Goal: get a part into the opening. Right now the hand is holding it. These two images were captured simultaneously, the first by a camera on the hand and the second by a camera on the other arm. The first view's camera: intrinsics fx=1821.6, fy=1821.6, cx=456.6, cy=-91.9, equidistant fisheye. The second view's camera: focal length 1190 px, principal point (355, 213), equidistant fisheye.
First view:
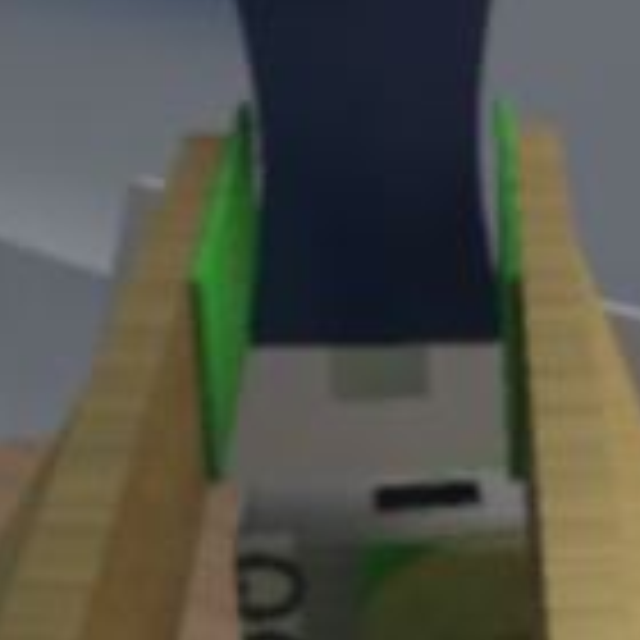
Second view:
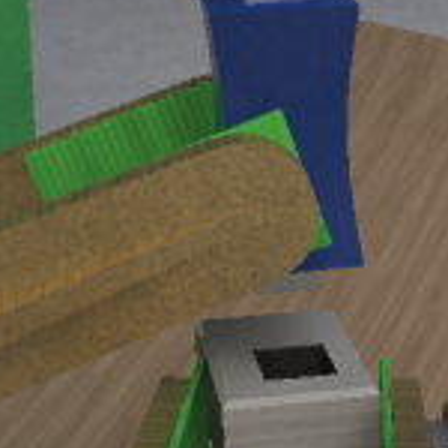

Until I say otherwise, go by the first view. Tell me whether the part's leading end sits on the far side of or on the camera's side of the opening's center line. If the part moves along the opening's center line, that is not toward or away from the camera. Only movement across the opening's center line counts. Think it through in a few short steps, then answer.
The first view: tip at (382, 388), opening at (426, 495)
The second view: tip at (283, 279), opening at (294, 361)
Let g be the gap along the axis, d the offset away from the first view's camera, and s the offset to the right in the first view
s ≈ -4.0 mm
In the first view it looks 12.3 mm out along the axis: 0.97 g + 0.25 d = 12.3
In the second view it looks -1.6 mm across the axis (right is positive): 0.98 d + 0.2 s = -1.6
Solving: g = 12.9 mm, d = -0.8 mm
Answer: camera's side

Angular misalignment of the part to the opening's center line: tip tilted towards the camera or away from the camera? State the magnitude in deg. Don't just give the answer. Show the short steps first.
If it were straight, the part would be seen about 79° from end-on
It's seen about 77° from end-on
Its rear end leans 79 - 77 = 2° towards the camera, so its tip points away from the camera
Answer: away, 2°

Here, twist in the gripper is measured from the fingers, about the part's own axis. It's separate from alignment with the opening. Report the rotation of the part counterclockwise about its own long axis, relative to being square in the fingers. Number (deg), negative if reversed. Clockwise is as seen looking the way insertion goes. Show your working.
Across its tip, its midline runs from (337, 389) to (428, 387)
Square in the fingers, that would run from (337, 389) to (428, 387)
So it's rolled about 0°
Answer: 0

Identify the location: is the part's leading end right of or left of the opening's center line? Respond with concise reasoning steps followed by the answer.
Tip at (382, 388), opening at (426, 495)
Gap along the axis ≈ 12.9 mm
Pushed straight in, it lands at (390, 499)
Its miss has a component of 36.1 px left
Scale that way ≈ 8.94 px/mm
Offset = 36.1 / 8.94 = 4.0 mm
Answer: left
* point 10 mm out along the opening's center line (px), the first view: (420, 409)
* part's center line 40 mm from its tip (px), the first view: (370, 29)
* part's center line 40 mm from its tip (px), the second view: (274, 34)
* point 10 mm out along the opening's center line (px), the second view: (294, 304)
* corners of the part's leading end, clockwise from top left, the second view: (249, 269), (309, 264), (319, 288), (256, 294)
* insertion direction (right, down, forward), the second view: [-0.01, 0.95, 0.32]
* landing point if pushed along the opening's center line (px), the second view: (284, 351)
